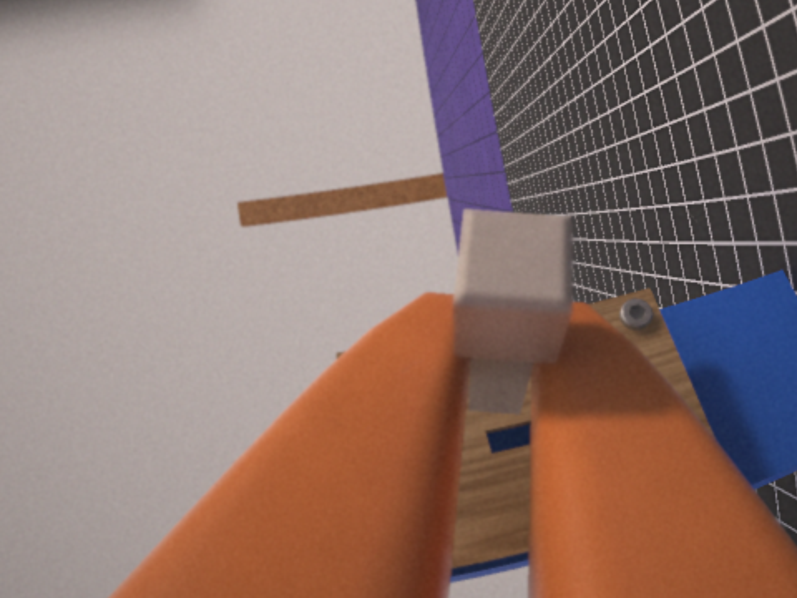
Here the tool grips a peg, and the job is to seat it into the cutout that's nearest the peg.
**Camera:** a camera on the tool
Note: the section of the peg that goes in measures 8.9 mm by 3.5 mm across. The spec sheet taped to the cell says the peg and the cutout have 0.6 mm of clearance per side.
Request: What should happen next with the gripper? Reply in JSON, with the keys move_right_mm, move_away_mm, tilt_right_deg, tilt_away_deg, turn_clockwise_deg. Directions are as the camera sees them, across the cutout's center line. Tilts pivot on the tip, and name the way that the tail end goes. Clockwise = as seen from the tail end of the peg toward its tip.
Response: {"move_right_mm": 4.4, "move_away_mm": -2.9, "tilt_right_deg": -1, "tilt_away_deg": -1, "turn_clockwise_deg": -18}
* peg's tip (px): x=494, y=404
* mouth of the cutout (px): x=515, y=436
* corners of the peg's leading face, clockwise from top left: x=470, y=393, x=520, y=396, x=520, y=414, x=468, y=411
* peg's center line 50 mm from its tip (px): x=514, y=270
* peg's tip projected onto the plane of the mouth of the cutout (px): x=493, y=418
